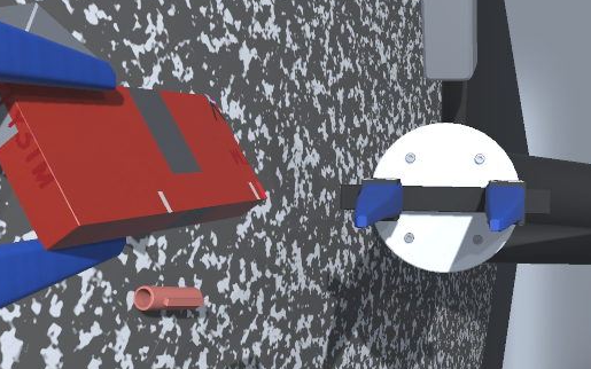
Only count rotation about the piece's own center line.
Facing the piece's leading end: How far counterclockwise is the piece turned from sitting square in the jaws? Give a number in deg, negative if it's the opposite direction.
-29
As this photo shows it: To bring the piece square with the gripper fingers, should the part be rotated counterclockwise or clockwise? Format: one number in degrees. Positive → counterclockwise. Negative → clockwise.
-29
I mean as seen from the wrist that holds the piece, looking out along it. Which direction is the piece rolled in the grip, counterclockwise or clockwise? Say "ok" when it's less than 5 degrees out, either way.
counterclockwise
